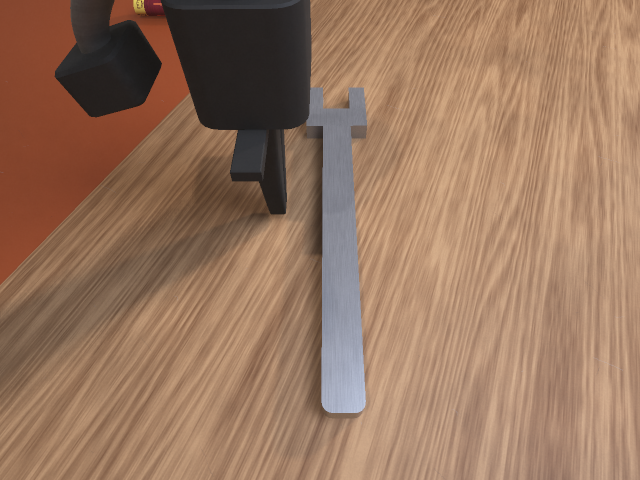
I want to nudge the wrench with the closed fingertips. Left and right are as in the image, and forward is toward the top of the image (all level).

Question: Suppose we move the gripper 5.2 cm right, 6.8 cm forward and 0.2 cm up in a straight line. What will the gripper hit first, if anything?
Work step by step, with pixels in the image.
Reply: Path of the gripper's tip: (278, 207) to (352, 135)
Height above the table: 0.6 cm to 0.7 cm
After 4.0 cm, a finger hits the wrench at (323, 171).
Answer: The wrench
